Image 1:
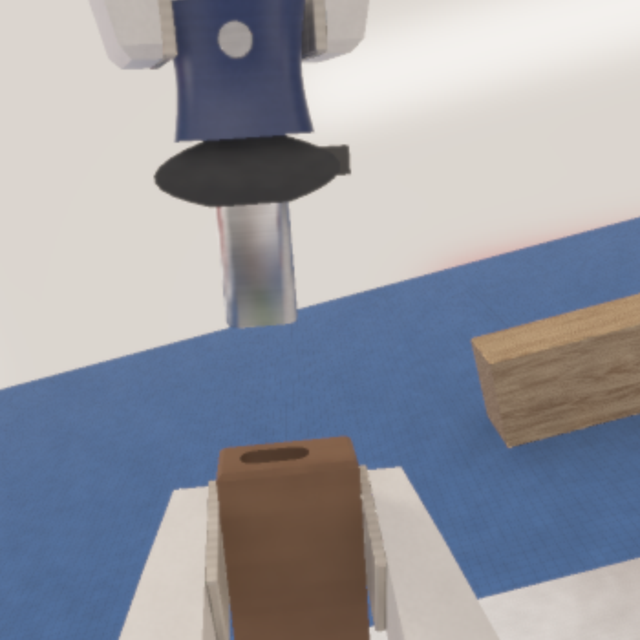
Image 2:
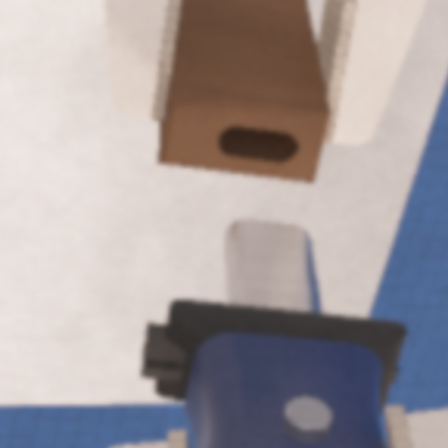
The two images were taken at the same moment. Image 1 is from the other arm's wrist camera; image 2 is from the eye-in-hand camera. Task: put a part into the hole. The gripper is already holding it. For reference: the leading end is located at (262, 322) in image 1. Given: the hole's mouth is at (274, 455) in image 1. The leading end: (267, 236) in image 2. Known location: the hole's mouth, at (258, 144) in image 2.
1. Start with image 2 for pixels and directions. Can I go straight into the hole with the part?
Yes. It's lined up and straight, so push it straight in.

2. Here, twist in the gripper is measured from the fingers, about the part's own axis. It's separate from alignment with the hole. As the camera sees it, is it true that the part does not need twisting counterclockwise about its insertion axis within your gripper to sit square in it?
No

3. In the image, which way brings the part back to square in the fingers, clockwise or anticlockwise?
anticlockwise
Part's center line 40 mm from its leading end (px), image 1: (239, 71)
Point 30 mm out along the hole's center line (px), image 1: (259, 288)
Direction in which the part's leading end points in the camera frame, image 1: [0.07, 0.96, 0.26]
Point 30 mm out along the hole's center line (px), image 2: (270, 263)
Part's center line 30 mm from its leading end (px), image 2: (283, 388)
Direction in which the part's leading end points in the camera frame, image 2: [-0.11, -0.52, 0.85]
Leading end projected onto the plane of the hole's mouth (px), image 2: (258, 144)
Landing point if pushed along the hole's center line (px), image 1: (274, 455)
